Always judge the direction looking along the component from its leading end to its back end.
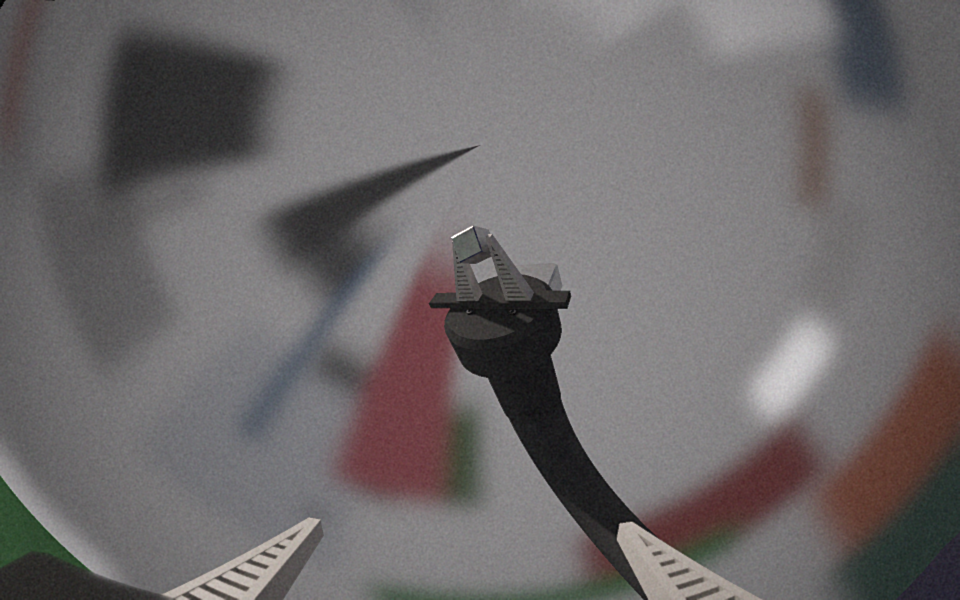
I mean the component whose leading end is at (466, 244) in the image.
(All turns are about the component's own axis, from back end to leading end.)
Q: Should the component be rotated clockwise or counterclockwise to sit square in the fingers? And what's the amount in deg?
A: clockwise, 19°
